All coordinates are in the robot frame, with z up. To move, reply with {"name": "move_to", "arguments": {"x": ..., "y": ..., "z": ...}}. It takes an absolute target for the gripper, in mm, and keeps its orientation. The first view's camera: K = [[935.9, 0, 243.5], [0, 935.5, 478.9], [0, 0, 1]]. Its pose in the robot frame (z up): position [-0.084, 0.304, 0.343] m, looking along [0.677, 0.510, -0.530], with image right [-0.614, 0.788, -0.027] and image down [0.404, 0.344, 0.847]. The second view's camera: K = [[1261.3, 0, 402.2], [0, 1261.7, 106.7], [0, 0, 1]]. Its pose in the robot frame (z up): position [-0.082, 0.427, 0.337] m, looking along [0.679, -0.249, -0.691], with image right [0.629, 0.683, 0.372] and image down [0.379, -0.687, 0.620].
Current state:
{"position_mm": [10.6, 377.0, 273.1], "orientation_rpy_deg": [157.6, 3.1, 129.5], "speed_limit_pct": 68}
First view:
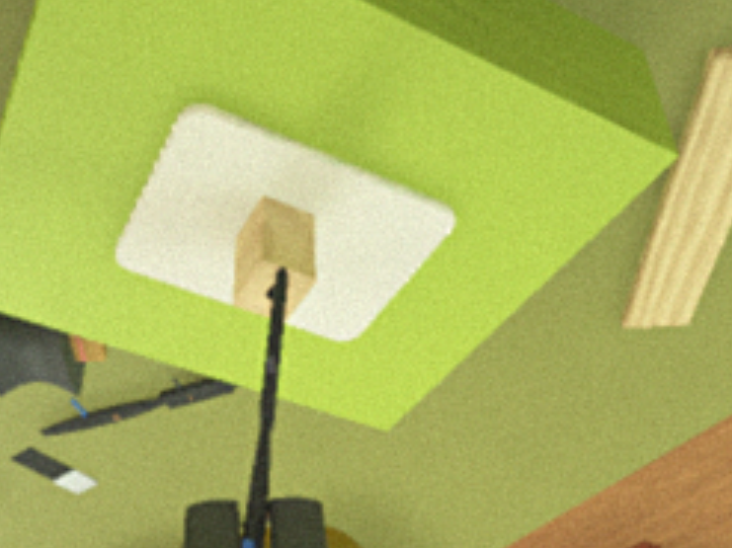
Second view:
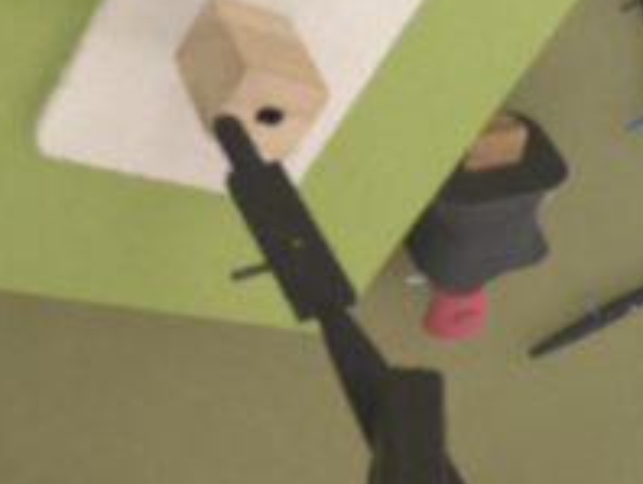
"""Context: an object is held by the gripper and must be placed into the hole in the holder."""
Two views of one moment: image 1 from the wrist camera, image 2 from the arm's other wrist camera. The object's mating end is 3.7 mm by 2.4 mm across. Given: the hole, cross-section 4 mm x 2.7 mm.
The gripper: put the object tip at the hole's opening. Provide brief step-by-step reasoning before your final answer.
Now at [10.6, 377.0, 273.1]
Move by [5.6, 2.7, -0.9]
x: 10.6 + 5.6 = 16.2
y: 377.0 + 2.7 = 379.7
z: 273.1 - 0.9 = 272.2
Answer: {"name": "move_to", "arguments": {"x": 16.2, "y": 379.7, "z": 272.2}}
